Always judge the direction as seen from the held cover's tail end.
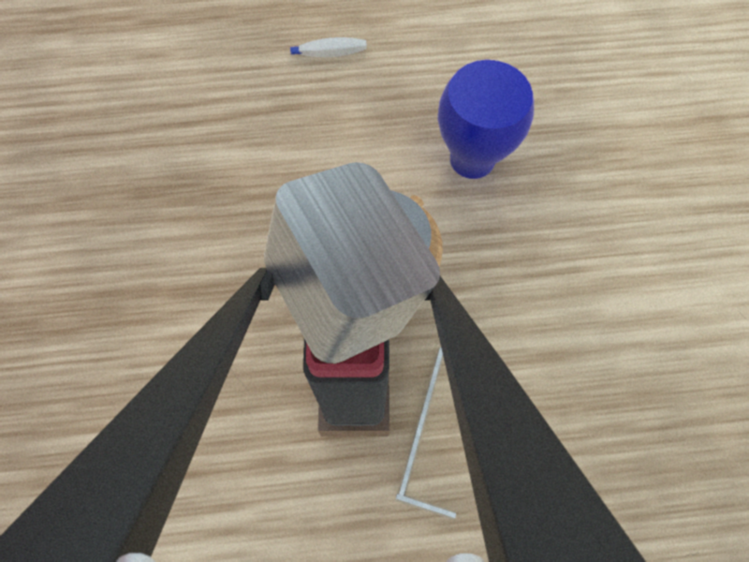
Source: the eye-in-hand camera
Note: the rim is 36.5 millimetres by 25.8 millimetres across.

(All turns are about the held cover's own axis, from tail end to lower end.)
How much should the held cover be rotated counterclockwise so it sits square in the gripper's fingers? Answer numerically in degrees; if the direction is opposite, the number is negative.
-31

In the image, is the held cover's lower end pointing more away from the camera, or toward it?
away
